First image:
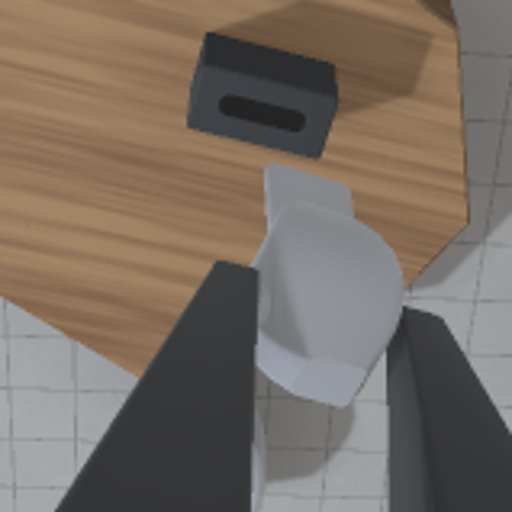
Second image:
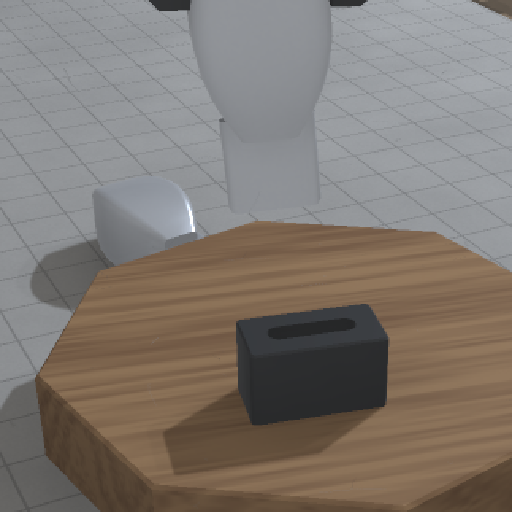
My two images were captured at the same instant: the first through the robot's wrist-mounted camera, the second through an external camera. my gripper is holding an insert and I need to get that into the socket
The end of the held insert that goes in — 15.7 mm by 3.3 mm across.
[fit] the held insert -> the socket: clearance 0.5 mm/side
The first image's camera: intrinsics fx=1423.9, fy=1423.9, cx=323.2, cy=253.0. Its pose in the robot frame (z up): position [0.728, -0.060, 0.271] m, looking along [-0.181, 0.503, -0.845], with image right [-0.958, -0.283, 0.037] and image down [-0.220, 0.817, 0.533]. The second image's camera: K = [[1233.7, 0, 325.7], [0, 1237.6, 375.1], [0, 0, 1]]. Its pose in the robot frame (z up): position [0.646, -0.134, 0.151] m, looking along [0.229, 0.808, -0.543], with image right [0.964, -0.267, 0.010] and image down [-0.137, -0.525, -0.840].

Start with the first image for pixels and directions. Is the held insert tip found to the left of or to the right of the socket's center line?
Right
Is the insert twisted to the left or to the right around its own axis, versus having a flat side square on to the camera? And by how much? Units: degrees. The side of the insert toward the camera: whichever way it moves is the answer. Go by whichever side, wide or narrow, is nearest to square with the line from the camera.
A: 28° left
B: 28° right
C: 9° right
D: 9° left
B
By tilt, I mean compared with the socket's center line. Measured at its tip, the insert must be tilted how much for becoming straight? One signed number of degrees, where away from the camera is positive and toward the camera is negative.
+5°
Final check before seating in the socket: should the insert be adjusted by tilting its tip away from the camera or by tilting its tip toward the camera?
It should be adjusted by tilting its tip 5° away from the camera.
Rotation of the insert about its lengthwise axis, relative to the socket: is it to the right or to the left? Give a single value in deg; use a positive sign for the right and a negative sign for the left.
7
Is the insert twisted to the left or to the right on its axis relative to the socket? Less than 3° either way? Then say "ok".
Right
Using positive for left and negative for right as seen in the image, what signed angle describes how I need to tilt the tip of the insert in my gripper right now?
-2°
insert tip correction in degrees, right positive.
2
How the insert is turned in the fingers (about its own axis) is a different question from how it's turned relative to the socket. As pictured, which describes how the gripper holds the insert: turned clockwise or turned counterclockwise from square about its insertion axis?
It's held turned clockwise from square.
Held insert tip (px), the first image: (307, 181)
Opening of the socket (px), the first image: (262, 113)
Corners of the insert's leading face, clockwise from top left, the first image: (270, 161), (350, 186), (342, 201), (263, 175)
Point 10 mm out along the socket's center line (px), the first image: (262, 138)
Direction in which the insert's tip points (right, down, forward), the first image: [-0.07, -0.61, 0.79]
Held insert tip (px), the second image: (275, 206)
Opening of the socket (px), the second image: (311, 328)
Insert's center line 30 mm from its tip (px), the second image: (258, 26)
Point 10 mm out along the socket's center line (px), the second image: (312, 280)
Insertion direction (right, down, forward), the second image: [-0.01, 0.84, 0.54]
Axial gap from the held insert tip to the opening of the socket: 26 mm
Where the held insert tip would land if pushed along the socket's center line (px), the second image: (277, 340)
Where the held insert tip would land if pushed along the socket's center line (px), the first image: (303, 111)
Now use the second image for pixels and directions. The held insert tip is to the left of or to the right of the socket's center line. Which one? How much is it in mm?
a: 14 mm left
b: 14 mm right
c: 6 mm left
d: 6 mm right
c
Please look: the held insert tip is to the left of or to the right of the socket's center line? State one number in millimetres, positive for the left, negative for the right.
6
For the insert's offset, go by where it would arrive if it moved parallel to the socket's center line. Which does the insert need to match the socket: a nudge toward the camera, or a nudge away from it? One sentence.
It needs a nudge away from the camera.
